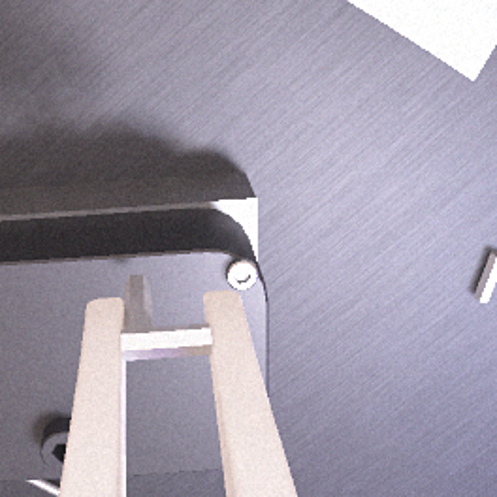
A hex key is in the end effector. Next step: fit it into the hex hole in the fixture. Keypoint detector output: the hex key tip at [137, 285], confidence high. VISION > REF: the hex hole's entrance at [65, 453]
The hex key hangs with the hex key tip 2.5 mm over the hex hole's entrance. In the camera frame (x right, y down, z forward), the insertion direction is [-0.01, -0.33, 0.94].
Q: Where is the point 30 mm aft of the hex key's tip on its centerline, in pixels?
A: [138, 339]

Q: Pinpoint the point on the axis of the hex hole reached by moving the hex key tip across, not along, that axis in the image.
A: [64, 460]

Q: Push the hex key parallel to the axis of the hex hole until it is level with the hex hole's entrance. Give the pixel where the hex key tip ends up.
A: [137, 279]

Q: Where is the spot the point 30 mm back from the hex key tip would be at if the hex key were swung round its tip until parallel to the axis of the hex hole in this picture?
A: [138, 365]

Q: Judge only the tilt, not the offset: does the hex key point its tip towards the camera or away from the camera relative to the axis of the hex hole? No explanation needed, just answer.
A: away

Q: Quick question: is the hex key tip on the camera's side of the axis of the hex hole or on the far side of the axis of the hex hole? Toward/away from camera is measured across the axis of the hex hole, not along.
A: camera's side

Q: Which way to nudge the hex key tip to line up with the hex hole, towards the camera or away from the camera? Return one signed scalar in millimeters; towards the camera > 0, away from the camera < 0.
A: -43

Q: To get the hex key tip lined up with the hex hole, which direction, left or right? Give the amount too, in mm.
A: left, 12 mm

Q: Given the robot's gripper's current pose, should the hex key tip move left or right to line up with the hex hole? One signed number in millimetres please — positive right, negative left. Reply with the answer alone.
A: -12

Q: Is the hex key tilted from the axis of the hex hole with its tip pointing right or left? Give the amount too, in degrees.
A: right, 1°
